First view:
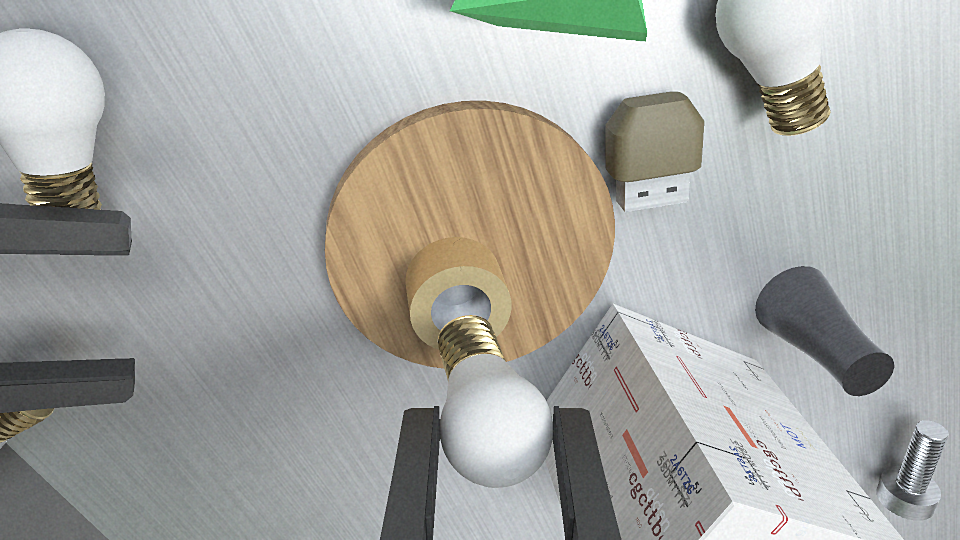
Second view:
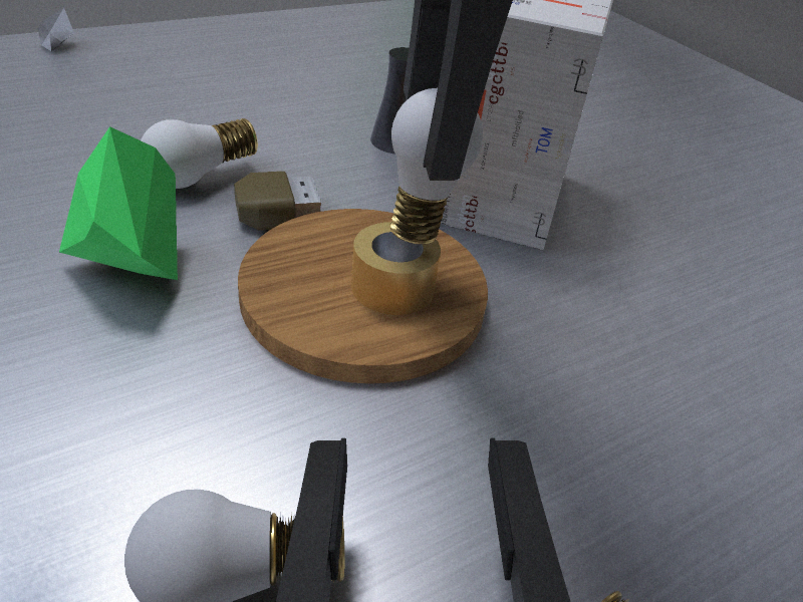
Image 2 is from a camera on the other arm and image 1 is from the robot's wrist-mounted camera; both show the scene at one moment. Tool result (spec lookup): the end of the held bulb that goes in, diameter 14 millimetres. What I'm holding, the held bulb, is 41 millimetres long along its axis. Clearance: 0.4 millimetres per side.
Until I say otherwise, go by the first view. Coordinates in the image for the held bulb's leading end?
[464, 335]
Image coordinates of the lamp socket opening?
[461, 310]
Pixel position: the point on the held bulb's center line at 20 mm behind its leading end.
[485, 396]
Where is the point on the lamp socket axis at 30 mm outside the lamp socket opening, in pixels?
[481, 390]
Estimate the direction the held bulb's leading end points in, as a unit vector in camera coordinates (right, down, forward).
[-0.24, -0.59, 0.77]
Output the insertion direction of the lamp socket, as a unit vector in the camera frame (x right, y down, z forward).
[-0.16, -0.49, 0.85]
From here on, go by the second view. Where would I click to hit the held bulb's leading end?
[413, 232]
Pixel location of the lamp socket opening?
[397, 246]
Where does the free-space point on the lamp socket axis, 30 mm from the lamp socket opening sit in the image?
[408, 152]
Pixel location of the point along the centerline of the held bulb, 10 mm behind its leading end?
[421, 201]
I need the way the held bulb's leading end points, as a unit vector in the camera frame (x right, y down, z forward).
[-0.20, 0.81, 0.55]
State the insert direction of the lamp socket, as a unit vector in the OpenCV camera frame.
[-0.10, 0.76, 0.64]
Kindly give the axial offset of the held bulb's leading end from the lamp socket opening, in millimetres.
5
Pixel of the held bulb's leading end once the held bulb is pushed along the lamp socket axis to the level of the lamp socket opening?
[411, 245]
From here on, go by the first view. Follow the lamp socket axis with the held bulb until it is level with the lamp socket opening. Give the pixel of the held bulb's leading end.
[462, 325]
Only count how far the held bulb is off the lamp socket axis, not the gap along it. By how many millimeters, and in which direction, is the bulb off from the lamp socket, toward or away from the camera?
4 mm away from the camera
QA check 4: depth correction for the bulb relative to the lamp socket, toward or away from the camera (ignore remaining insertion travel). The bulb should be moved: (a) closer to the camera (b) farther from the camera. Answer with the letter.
a
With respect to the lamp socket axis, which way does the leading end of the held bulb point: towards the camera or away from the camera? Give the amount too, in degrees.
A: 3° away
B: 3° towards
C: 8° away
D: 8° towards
D
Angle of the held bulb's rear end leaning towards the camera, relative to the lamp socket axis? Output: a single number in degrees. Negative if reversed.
-8
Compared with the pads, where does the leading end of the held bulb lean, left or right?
left
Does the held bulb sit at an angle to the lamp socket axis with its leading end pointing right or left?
left
